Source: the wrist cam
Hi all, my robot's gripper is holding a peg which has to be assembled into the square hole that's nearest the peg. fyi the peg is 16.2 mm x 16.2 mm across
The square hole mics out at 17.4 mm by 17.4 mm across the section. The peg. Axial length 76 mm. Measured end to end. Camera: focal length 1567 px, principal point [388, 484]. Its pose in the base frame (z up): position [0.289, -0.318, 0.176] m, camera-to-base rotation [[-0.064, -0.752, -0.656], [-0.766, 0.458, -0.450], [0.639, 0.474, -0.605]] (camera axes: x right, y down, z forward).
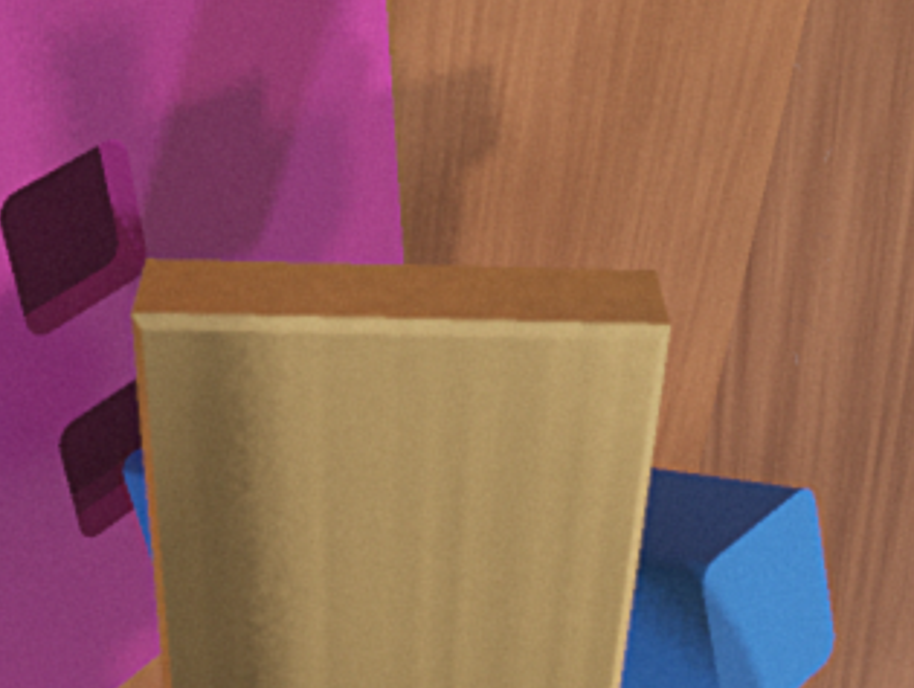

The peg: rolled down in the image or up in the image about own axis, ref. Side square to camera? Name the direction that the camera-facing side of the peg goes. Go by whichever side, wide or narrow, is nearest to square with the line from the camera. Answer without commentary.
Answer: down

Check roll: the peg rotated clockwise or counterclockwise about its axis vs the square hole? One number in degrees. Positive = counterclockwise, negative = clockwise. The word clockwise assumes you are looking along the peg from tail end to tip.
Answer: -7

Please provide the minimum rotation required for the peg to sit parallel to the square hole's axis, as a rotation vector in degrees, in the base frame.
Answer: [0, -19, -3]

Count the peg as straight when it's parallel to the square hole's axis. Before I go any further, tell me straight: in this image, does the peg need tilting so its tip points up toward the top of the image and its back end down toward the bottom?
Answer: Yes

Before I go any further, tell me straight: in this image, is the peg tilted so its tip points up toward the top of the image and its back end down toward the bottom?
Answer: No

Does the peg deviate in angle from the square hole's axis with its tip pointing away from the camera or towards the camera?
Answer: away

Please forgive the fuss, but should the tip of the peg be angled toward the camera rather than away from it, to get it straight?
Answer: Yes

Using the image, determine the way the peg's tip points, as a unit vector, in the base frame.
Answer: [-0.33, 0.16, -0.93]

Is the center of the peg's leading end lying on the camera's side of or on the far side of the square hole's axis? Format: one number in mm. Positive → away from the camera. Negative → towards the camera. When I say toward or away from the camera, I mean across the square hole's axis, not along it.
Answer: -0.3
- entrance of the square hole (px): [125, 451]
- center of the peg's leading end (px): [195, 494]
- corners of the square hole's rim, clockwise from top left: [54, 432], [167, 356], [188, 468], [84, 545]
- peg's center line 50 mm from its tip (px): [527, 563]
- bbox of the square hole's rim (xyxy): [54, 356, 188, 545]
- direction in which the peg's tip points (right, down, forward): [-0.70, -0.12, 0.71]
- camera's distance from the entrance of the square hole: 18.8 cm
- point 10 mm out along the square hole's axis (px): [183, 484]
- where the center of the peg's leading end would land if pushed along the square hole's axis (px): [122, 453]
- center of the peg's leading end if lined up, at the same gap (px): [198, 493]
